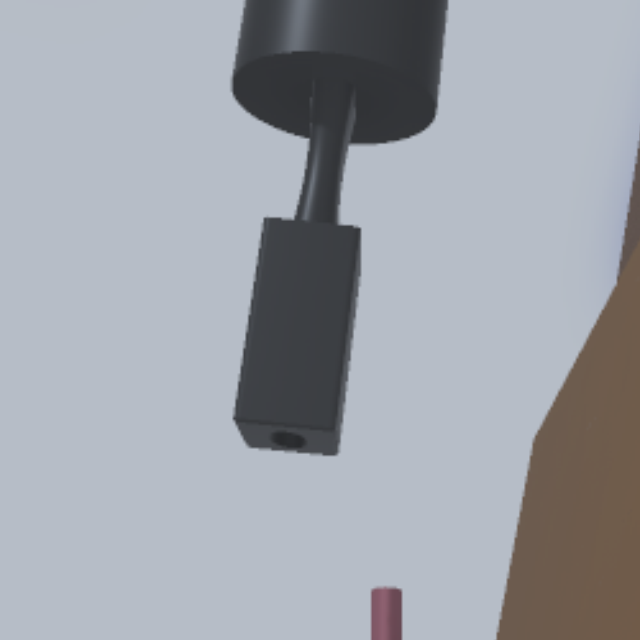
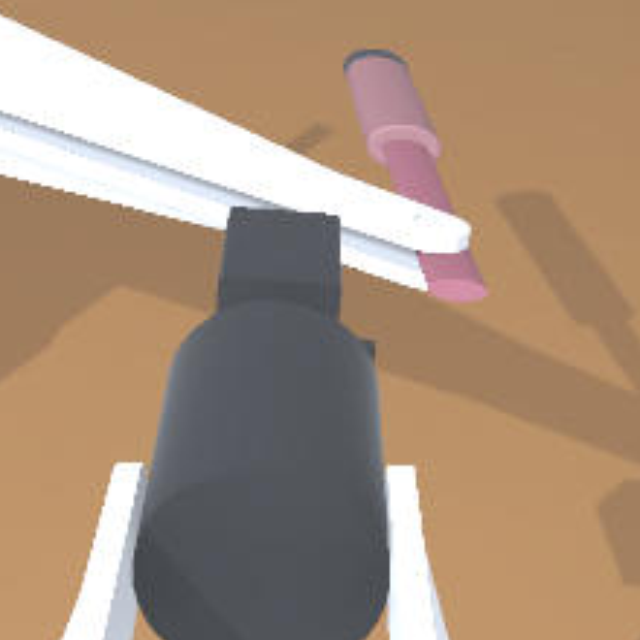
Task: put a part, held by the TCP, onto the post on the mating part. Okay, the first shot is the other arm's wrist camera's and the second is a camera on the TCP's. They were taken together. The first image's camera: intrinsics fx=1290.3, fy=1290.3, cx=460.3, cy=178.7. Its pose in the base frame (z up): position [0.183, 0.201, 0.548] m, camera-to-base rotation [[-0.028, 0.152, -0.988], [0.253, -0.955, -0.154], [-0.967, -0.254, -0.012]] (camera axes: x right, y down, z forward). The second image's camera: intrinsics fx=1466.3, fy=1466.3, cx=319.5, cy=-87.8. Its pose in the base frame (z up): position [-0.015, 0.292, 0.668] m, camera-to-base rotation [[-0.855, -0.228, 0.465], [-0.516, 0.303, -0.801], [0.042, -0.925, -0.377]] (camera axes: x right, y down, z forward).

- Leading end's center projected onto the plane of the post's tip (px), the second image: (279, 212)
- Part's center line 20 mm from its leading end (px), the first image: (315, 239)
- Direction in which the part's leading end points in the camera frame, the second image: [0.00, -0.24, 0.97]
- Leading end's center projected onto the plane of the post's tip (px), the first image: (282, 558)
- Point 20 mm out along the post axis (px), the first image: (389, 411)

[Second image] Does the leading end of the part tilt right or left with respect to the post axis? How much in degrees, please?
4.6° right

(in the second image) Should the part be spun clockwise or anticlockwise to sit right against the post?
clockwise

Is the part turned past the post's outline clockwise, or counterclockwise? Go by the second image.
counterclockwise

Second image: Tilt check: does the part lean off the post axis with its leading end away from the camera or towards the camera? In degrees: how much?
4.2° towards

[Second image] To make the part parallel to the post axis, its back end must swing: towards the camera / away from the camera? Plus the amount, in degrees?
4.2° towards

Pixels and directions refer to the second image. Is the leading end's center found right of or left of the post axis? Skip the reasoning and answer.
Left

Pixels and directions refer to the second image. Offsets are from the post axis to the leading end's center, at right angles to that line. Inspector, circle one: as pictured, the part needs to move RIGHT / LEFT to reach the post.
Right
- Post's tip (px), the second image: (457, 290)
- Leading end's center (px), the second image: (282, 241)
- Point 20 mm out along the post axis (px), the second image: (481, 354)

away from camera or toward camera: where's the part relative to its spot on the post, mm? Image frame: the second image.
toward camera, 17.2 mm

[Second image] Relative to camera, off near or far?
Near

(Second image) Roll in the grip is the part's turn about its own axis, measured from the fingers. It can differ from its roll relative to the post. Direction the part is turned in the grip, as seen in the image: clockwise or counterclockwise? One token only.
clockwise

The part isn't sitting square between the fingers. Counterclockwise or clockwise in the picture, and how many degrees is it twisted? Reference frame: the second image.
Clockwise, 4.2°
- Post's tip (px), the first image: (386, 591)
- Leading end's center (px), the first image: (288, 440)
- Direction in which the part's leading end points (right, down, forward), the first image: [-0.09, 0.93, -0.36]
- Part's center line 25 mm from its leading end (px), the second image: (275, 342)

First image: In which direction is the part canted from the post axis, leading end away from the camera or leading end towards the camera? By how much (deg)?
3.2° away

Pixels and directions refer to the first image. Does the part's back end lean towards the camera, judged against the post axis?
Yes
